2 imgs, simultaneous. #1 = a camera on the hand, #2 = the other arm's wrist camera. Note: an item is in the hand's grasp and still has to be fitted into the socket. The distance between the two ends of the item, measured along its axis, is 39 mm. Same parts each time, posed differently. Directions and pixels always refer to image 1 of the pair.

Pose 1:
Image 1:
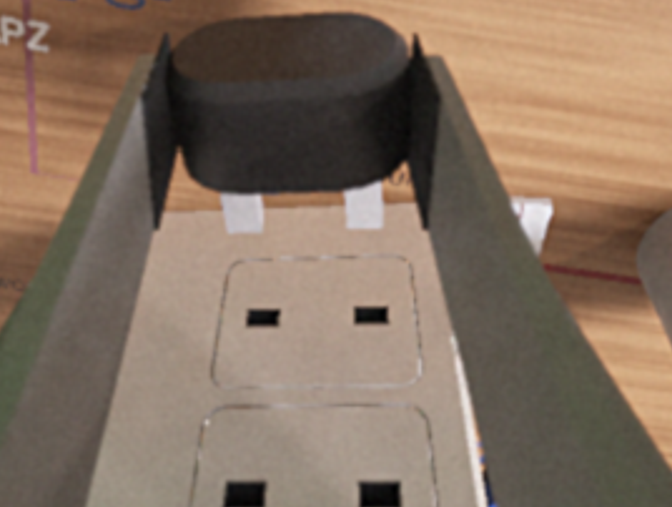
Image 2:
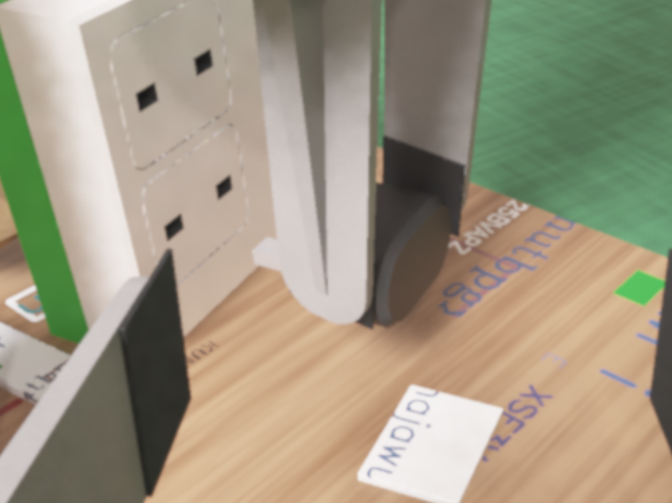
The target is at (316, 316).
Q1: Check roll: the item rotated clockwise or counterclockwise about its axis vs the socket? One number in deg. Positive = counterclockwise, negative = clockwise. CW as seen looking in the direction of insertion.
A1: 0.0
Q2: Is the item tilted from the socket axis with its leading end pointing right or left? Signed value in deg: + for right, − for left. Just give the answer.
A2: 0.0
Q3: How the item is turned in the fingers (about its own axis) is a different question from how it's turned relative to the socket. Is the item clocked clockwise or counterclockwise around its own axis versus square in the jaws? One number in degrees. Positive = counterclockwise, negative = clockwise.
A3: -3.0
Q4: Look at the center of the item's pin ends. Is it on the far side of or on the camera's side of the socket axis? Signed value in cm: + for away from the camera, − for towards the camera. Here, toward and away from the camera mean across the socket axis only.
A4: +0.01
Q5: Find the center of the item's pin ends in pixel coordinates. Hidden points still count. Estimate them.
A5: (305, 224)
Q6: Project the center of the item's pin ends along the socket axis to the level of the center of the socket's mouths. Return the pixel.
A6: (316, 316)

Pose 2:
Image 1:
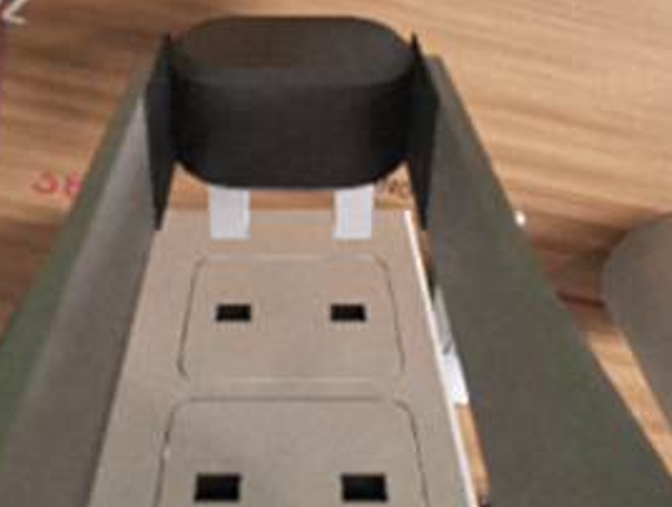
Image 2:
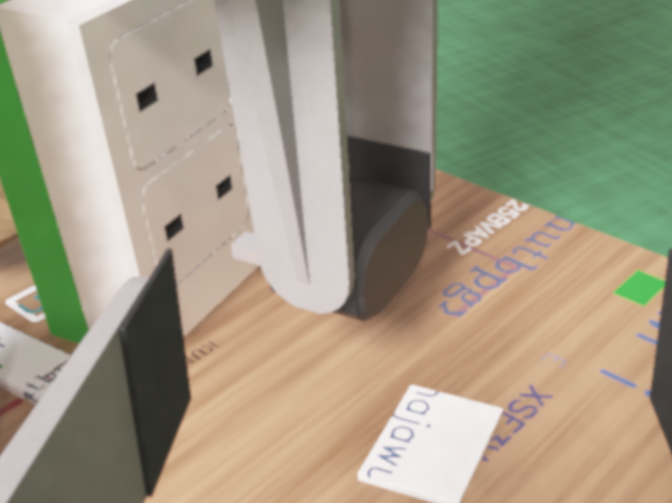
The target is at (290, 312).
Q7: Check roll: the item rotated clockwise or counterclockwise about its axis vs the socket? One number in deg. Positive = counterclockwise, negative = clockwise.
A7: 0.0
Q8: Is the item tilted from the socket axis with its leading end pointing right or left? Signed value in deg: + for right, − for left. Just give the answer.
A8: 0.0
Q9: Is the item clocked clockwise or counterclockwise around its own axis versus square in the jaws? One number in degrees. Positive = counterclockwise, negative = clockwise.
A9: 0.0
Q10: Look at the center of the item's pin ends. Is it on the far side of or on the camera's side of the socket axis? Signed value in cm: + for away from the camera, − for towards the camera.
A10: 0.00
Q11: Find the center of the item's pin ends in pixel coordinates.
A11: (290, 233)
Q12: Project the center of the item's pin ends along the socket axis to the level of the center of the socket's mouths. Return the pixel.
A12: (290, 312)

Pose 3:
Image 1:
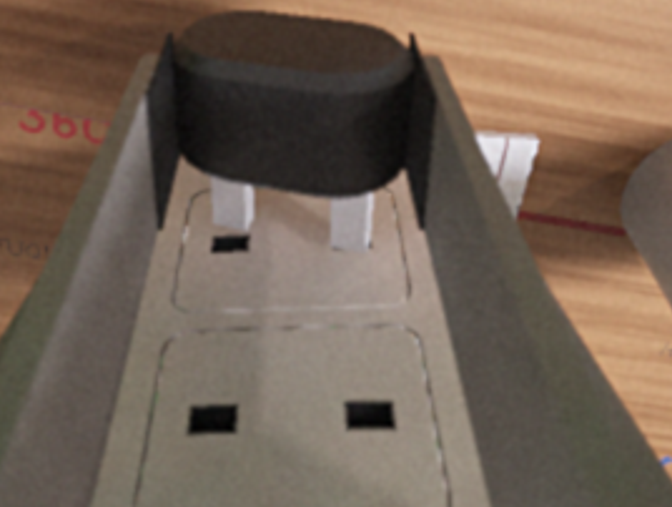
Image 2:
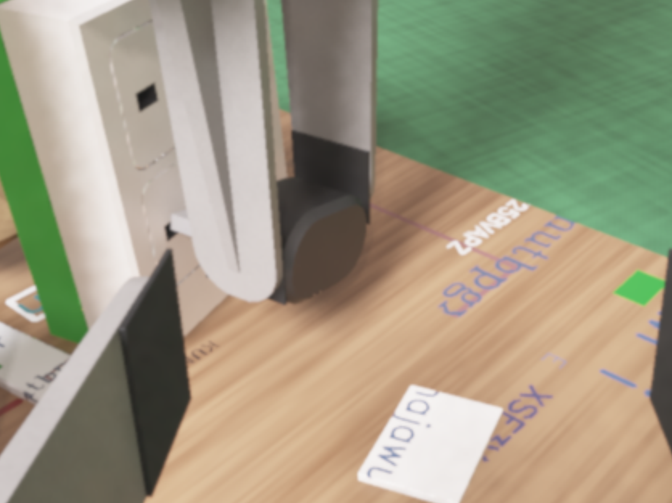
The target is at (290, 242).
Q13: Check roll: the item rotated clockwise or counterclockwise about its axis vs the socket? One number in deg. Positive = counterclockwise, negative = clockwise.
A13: -16.7
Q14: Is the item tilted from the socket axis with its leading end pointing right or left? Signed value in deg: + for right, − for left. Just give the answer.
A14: -2.4
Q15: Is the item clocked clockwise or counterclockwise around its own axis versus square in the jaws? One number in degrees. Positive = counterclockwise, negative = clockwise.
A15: -16.7
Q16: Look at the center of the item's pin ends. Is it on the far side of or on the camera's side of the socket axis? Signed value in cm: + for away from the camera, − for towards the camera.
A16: +0.03
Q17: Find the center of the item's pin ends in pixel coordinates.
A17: (290, 233)
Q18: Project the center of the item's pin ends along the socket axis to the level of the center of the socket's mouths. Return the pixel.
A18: (291, 240)

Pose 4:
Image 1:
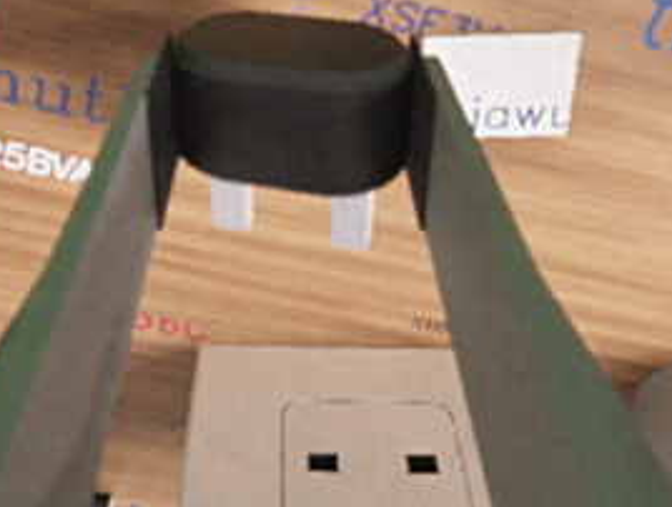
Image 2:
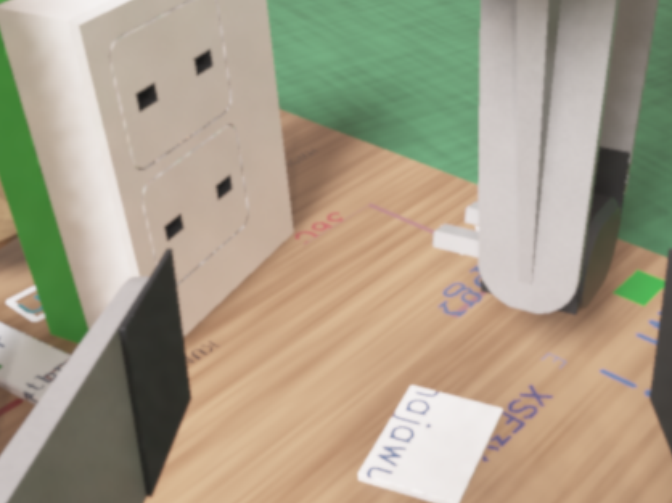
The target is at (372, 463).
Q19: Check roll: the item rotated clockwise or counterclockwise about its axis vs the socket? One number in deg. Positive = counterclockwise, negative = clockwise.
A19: -14.5
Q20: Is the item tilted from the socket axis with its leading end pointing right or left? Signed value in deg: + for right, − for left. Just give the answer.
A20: +1.4
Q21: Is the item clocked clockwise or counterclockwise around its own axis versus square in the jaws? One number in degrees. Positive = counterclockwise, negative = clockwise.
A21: -14.5
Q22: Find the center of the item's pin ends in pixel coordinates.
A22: (290, 233)
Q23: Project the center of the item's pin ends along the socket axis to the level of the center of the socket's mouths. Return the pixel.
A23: (284, 461)
